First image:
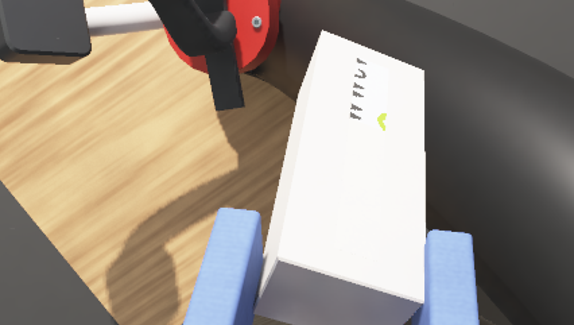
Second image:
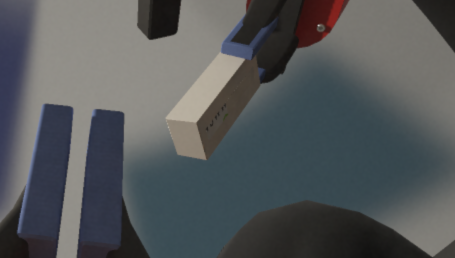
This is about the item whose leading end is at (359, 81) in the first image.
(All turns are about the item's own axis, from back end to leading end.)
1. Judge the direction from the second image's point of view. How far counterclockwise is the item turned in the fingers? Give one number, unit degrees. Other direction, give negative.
17
